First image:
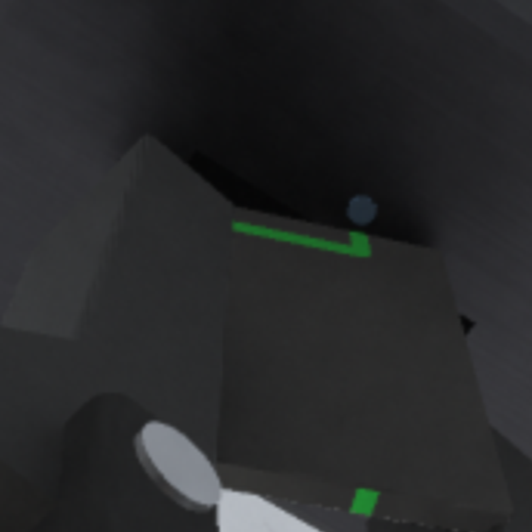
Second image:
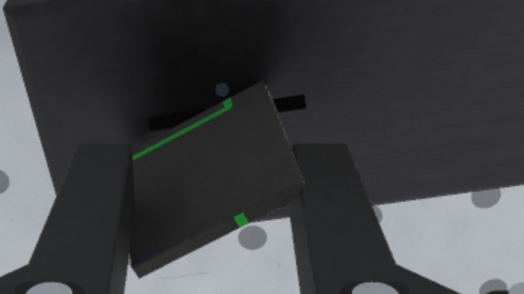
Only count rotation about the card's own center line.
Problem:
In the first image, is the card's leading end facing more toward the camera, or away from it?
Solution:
away

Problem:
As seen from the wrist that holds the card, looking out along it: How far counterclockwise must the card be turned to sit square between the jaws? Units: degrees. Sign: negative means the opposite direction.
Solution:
-28
